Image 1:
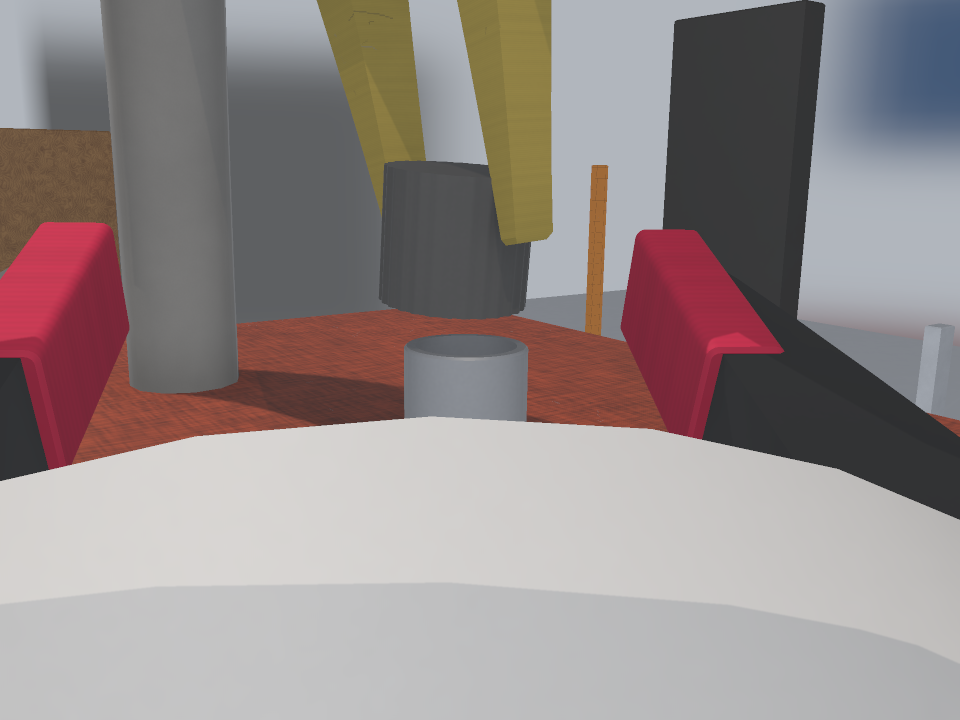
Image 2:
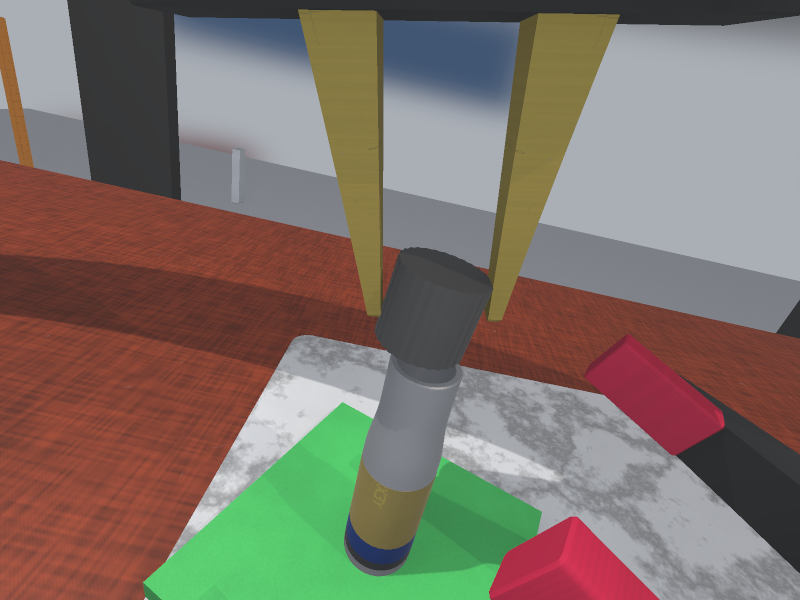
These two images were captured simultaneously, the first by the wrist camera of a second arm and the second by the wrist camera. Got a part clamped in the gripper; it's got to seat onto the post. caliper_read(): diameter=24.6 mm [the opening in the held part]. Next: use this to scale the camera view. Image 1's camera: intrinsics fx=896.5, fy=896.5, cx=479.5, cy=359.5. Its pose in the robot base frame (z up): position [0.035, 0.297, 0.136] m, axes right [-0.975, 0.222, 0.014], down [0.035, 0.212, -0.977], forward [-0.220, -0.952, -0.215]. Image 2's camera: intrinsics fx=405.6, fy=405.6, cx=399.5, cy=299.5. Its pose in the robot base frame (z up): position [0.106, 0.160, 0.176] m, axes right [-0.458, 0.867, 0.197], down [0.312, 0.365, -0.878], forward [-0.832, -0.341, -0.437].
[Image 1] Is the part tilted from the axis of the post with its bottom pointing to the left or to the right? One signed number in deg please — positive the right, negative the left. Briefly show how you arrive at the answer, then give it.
Bottom at (452, 300)
20 mm back along its center line: (458, 198)
If it were straight, that would be at (453, 197)
The difference has a component of 5.9 px to the right
At about 5.25 px/mm, that's 5.9 / 5.25 = 1.1 mm
Its top leans asin(1.1 / 20) = 3° that way, so its bottom points to the left
Answer: -3
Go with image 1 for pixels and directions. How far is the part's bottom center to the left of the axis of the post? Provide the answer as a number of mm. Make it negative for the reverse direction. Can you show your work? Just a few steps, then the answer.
Bottom at (452, 300), post at (466, 344)
Gap along the axis ≈ 8.1 mm
Pushed straight on, it lands at (451, 341)
Its miss has a component of 14.3 px to the left
Scale that way ≈ 5.09 px/mm
Offset = 14.3 / 5.09 = 2.8 mm
Answer: +2.8
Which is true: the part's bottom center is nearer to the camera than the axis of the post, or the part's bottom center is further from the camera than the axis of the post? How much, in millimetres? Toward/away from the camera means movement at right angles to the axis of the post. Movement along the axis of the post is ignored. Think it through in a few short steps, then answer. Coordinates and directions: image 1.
Image 1: bottom at (452, 300), post at (466, 344)
Image 2: bottom at (418, 340), post at (426, 363)
Let g be the gap along the axis, d the offset away from image 1's camera, and s the offset to the right in image 1
s ≈ -2.8 mm
In image 1 it looks 8.6 mm out along the axis: 0.98 g + 0.2 d = 8.6
In image 2 it looks -4.3 mm across the axis (right is positive): -0.89 d + 0.46 s = -4.3
Solving: g = 8.1 mm, d = 3.4 mm
Answer: further, 3.4 mm
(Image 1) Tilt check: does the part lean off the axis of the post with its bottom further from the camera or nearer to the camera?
further
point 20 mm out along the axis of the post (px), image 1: (467, 241)
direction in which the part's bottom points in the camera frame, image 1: [-0.07, 0.95, 0.29]
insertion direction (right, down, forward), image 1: [-0.01, 0.98, 0.21]
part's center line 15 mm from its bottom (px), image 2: (434, 300)
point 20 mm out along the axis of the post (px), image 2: (441, 310)
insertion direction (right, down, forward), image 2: [-0.20, 0.88, 0.44]
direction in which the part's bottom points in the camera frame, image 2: [-0.29, 0.85, 0.43]
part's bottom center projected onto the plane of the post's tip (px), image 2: (413, 361)
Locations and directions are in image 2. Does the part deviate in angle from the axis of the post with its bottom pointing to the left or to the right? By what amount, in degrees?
left, 6 degrees
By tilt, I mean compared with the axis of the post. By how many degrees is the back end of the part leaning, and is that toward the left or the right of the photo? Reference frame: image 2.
6°, toward the right.
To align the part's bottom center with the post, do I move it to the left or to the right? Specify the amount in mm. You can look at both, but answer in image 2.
right, 4.3 mm
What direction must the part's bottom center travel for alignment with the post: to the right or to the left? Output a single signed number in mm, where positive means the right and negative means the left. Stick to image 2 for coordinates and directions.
+4.3
